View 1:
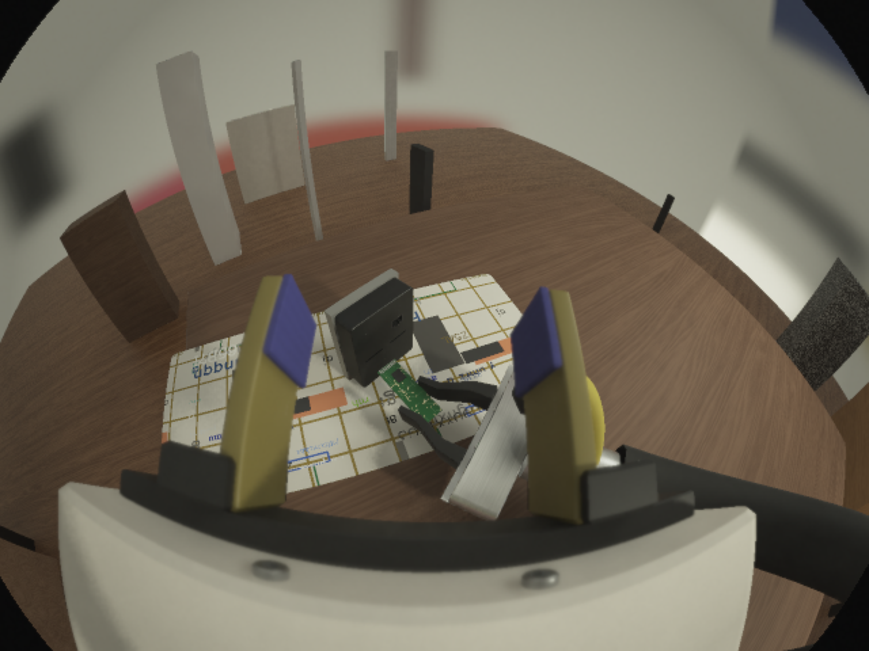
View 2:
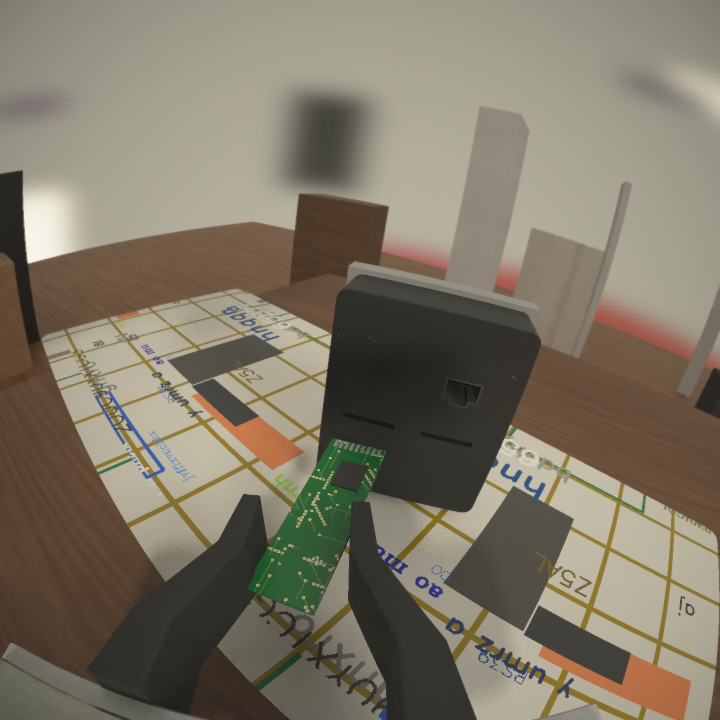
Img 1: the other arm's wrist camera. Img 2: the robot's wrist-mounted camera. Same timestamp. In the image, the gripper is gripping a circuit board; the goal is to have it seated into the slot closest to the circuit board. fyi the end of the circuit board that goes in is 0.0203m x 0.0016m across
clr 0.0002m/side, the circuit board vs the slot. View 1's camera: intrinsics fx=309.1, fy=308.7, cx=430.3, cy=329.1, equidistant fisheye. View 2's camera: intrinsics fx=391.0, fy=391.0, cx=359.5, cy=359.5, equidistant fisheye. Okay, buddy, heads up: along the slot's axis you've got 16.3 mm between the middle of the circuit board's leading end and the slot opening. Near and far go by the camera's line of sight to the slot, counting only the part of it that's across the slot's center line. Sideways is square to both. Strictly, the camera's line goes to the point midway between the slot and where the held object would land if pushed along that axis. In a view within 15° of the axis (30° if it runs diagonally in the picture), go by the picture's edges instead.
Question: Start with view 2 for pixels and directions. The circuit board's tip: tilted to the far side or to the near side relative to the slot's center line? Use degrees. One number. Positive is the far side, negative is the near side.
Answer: -8

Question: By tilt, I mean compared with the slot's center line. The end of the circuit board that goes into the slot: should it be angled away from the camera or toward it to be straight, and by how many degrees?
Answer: Away from the camera, 8°

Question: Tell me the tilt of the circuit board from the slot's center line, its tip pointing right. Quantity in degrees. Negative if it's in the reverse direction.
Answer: +4

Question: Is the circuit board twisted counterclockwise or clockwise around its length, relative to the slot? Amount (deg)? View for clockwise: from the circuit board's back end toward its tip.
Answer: counterclockwise, 7 deg

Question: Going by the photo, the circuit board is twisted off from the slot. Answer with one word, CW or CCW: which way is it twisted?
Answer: CCW
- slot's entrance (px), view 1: x=373, y=355
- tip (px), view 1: x=386, y=365
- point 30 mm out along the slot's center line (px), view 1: x=396, y=374
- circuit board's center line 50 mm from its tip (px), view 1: x=422, y=406
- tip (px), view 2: x=359, y=445
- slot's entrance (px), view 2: x=368, y=420
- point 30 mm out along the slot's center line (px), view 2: x=349, y=470
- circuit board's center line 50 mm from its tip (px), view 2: x=299, y=562
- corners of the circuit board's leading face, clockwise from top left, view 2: x=332, y=437, x=386, y=450, x=386, y=453, x=333, y=440
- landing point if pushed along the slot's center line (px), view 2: x=368, y=420
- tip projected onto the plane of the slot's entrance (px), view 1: x=373, y=355
